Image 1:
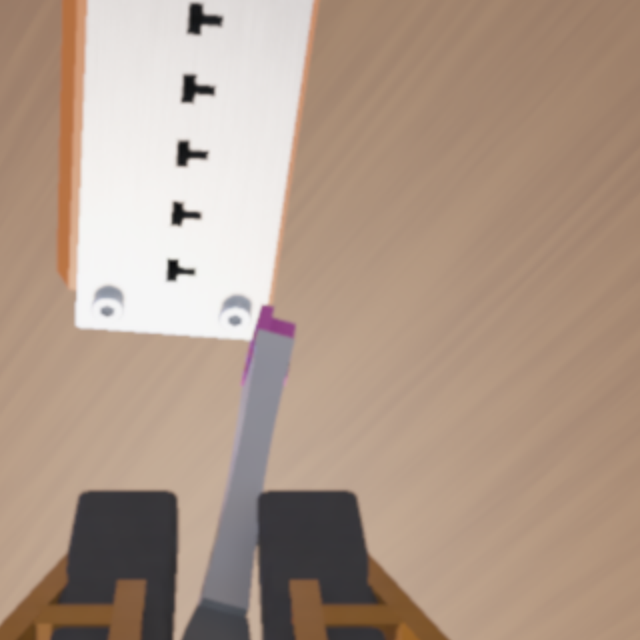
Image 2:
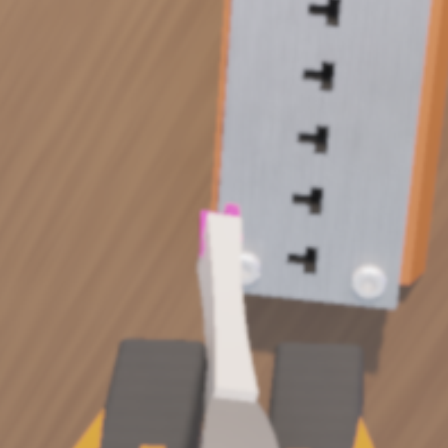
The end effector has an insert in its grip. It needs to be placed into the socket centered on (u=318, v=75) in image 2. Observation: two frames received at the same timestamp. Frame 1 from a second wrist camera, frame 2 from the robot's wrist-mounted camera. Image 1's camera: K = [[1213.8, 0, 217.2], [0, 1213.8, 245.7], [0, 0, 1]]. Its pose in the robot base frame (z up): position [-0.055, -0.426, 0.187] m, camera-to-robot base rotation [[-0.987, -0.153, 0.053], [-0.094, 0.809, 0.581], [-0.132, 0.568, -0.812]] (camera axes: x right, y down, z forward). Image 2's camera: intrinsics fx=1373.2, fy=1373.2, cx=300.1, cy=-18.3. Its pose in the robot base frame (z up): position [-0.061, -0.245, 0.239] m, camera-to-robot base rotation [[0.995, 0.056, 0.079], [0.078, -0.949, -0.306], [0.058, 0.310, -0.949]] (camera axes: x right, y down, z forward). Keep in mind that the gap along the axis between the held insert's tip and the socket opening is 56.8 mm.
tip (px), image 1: [275, 322]
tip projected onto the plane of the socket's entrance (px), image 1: [262, 97]
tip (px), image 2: [217, 217]
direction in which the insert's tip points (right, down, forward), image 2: [-0.08, -0.31, 0.95]
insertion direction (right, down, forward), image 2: [0.07, -0.30, 0.95]
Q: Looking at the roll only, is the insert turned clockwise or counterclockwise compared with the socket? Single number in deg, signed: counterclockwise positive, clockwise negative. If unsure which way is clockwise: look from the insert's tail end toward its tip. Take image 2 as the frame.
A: -6.8
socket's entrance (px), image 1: [198, 89]
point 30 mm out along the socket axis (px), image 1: [196, 192]
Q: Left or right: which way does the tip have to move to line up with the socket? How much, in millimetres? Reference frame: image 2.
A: right, 10.2 mm
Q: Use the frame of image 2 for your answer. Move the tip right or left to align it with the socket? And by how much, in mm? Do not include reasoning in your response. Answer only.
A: right, 10.2 mm
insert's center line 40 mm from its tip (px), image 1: [225, 582]
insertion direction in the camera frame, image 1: [0.00, -0.58, 0.81]
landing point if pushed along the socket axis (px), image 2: [260, 67]
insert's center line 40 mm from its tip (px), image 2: [227, 391]
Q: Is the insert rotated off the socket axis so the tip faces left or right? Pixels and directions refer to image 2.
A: left
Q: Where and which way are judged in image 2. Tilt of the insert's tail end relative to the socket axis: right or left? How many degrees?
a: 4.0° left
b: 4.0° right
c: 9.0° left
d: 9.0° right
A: d
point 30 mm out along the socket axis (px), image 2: [306, 146]
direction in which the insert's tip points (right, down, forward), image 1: [0.16, -0.57, 0.81]
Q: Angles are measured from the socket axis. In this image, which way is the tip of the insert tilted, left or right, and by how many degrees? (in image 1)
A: Right, 9.1 degrees
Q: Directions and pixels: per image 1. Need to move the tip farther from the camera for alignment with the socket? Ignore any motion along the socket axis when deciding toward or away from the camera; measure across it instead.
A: no
